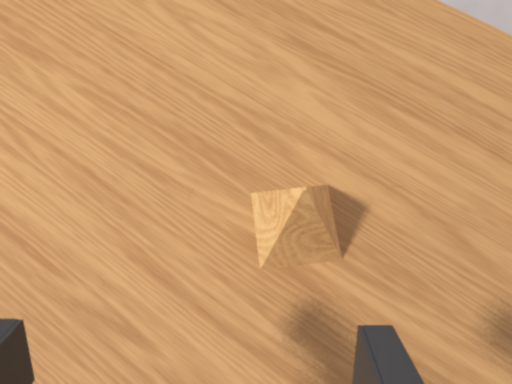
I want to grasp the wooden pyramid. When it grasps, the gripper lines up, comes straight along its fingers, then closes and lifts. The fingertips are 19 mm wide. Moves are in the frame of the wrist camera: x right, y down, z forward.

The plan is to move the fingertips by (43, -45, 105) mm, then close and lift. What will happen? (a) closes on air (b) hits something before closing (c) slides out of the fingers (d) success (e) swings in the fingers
d
